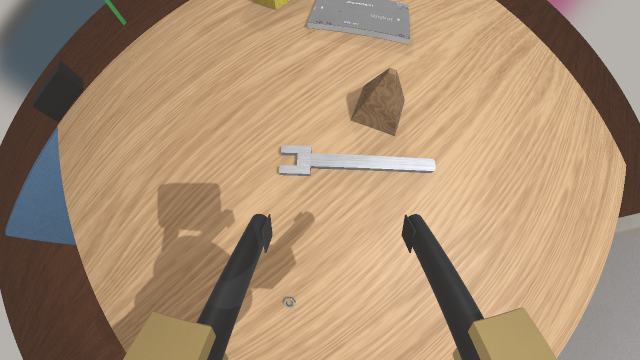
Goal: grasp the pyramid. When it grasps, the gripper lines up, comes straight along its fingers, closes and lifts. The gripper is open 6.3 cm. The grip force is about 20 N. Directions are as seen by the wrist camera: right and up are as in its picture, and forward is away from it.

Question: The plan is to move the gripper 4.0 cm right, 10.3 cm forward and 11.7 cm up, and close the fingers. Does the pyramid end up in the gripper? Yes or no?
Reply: Yes

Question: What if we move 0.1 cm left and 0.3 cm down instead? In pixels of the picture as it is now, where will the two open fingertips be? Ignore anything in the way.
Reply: [268, 231] and [400, 232]

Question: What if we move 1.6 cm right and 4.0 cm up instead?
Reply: [305, 140] and [432, 143]

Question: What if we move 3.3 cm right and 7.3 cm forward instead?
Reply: [333, 207] and [411, 207]

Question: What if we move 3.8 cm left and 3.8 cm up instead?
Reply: [200, 146] and [324, 143]

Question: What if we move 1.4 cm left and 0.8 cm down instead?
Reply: [245, 240] and [375, 242]

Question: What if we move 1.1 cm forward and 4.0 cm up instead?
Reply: [275, 144] and [396, 145]

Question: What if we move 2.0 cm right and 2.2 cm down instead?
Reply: [313, 269] and [435, 264]

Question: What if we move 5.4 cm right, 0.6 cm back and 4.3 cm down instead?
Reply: [382, 309] and [485, 294]
